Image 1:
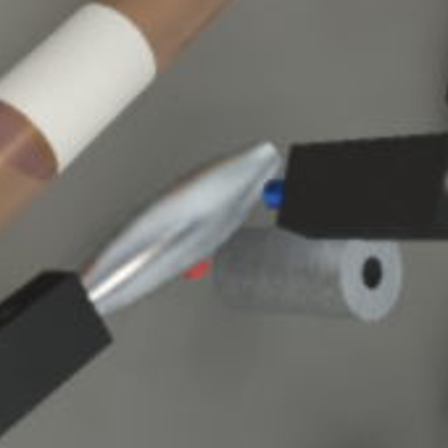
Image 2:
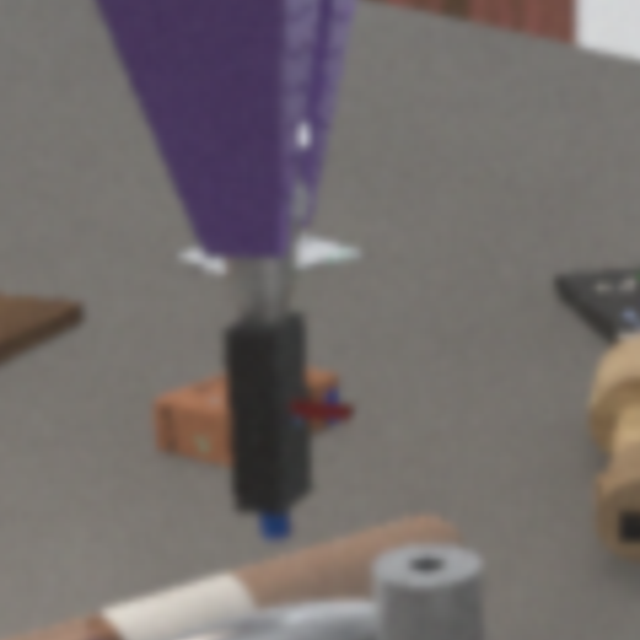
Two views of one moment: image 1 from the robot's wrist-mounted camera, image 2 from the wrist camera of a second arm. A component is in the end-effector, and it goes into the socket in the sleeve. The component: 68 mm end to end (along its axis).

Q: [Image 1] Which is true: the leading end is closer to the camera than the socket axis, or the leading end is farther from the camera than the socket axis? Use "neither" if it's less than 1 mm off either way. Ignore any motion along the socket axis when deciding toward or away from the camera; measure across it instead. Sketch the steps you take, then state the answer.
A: Image 1: leading end at (273, 194), socket at (372, 273)
Image 2: leading end at (276, 535), socket at (427, 564)
Let g be the gap along the axis, d the offset away from image 1's camera, and s the offset downward in image 1
s ≈ -10.7 mm
In image 1 it looks -13.0 mm out along the axis: 0.77 g + 0.63 d + 0.03 s = -13.0
In image 2 it looks -19.5 mm across the axis (right is positive): 1.0 d - 0.06 s = -19.5
Solving: g = 0.0 mm, d = -20.1 mm
=> Closer
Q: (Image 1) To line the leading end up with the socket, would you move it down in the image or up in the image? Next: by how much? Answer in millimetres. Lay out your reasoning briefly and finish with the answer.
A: Leading end at (273, 194), socket at (372, 273)
Gap along the axis ≈ 0.2 mm
Pushed straight in, it lands at (272, 194)
Its miss has a component of 78.9 px up in the image
Scale that way ≈ 7.39 px/mm
Offset = 78.9 / 7.39 = 10.7 mm
=> 10.7 mm down
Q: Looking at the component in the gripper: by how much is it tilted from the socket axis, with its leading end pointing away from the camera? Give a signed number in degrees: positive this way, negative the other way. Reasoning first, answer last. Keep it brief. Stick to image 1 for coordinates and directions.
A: Leading end at (273, 194)
20 mm back along its center line: (396, 189)
If it were straight, that would be at (396, 189)
The difference has a component of 0.0 px farther from the camera
At about 5.31 px/mm, that's 0.0 / 5.31 = 0.0 mm
Its tail end leans asin(0.0 / 20) = 0° that way
=> 0
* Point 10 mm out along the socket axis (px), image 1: (428, 274)
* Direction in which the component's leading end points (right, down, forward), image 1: [-0.76, -0.05, 0.65]
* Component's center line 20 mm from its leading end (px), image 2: (267, 388)
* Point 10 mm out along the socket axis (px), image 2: (424, 490)
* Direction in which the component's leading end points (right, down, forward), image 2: [0.00, 0.94, 0.33]
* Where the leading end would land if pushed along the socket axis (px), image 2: (276, 536)
